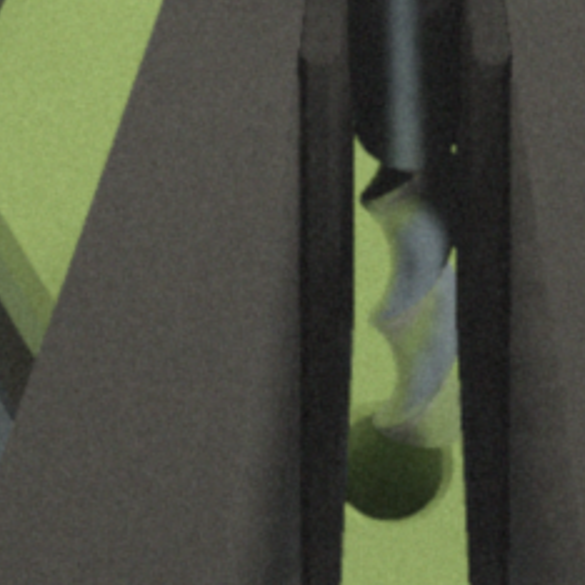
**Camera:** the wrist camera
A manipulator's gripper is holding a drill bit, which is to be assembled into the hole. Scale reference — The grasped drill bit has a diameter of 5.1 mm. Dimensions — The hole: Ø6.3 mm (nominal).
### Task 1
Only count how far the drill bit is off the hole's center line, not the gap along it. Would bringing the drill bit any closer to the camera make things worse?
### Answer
No
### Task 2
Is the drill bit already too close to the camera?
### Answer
No
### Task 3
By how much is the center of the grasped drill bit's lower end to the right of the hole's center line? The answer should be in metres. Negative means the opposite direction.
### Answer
0.0016
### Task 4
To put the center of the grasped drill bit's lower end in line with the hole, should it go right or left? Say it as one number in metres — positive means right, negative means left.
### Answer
-0.0016
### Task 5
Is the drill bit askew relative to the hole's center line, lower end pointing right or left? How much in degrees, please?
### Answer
right, 2°
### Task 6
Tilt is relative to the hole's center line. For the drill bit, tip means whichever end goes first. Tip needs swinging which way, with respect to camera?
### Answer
Away from the camera.
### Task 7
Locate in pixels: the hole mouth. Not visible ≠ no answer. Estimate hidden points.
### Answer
(388, 463)
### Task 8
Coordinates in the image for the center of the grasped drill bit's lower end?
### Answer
(418, 426)
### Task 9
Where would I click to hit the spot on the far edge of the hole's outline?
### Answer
(391, 408)
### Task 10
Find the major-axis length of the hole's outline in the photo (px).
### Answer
111 px
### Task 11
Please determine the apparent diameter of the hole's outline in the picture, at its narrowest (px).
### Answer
110 px
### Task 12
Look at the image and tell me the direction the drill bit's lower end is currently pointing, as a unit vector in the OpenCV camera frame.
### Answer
[0.02, 0.63, 0.78]
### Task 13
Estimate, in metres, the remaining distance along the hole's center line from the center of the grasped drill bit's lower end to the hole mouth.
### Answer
0.0019 m
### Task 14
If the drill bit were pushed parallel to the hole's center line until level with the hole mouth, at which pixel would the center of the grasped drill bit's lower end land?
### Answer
(417, 437)
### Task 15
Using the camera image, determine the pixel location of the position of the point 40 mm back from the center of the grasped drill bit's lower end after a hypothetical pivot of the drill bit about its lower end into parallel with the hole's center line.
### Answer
(436, 142)
